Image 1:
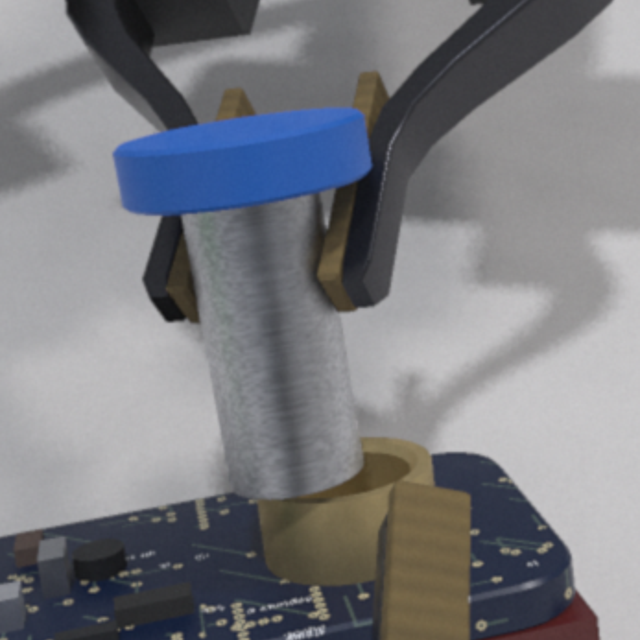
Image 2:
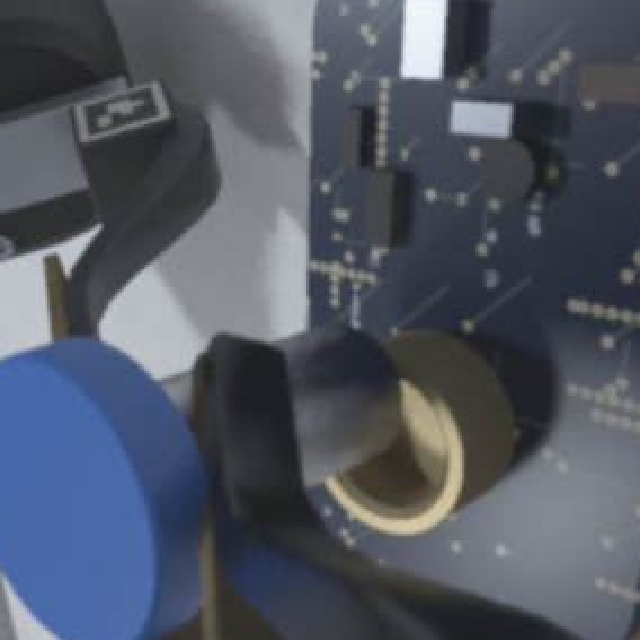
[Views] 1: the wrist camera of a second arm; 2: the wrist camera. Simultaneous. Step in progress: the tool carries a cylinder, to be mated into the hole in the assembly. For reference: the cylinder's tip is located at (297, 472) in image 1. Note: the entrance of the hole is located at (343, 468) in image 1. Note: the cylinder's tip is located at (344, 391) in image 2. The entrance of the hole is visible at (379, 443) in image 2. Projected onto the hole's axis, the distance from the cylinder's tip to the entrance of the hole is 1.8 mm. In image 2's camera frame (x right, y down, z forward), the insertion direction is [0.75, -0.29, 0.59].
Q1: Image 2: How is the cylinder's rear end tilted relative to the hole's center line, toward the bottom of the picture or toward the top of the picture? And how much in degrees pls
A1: Up, 0.9°
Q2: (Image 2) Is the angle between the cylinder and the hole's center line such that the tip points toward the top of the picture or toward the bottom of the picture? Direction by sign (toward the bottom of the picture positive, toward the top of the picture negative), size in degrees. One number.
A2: 0.9
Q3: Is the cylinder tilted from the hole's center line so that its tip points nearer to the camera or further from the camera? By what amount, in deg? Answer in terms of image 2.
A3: Further, 1.7°
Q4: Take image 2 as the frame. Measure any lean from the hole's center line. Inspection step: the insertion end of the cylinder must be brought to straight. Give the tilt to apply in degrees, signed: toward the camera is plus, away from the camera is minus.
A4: 1.7°
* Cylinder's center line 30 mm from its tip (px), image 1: (252, 207)
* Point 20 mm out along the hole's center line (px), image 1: (321, 298)
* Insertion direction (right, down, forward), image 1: [0.10, 0.98, 0.19]
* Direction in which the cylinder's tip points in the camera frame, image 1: [0.14, 0.97, 0.18]
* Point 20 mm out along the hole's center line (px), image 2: (248, 508)
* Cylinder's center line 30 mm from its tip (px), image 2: (129, 478)
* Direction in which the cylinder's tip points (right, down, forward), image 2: [0.75, -0.26, 0.61]
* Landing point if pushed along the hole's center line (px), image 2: (355, 387)
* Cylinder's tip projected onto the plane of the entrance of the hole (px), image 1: (299, 487)
